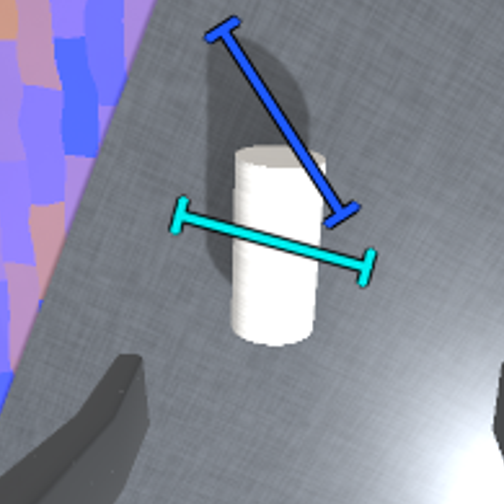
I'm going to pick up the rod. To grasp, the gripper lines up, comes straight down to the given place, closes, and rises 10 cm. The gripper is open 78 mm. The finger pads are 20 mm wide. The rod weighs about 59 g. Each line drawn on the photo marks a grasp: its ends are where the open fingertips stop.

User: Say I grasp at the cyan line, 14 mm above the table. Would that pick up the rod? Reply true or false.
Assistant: true
